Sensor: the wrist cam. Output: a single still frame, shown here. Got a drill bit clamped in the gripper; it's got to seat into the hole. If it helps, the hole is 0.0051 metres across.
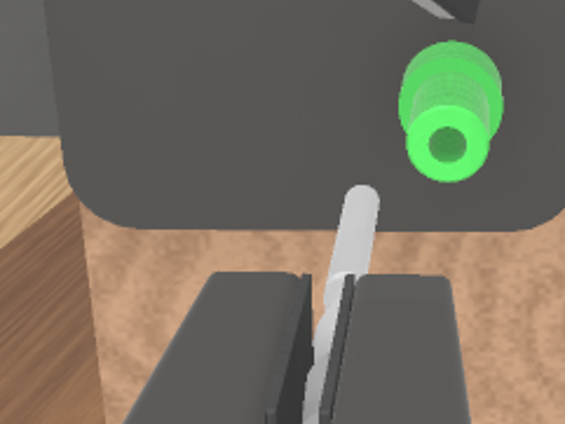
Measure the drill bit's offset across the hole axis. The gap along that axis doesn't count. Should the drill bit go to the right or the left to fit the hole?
It should go to the right.
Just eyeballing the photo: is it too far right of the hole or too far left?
It's too far left.
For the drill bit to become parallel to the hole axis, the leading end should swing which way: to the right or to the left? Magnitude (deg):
right, 0.7 degrees
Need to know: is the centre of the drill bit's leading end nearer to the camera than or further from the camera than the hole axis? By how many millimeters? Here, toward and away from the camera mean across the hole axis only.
further, 4.8 mm
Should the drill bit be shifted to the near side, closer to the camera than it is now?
Yes
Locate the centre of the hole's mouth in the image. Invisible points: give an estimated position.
[447, 145]
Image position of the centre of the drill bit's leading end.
[362, 199]
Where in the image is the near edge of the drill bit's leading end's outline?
[364, 186]
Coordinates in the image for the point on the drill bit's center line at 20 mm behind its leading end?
[349, 268]
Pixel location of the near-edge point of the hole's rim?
[450, 127]
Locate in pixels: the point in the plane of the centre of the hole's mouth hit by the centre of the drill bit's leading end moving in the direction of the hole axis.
[369, 167]
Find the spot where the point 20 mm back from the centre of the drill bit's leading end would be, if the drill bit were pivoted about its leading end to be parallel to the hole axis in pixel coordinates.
[346, 269]
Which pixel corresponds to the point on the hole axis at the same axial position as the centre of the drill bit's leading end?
[445, 175]
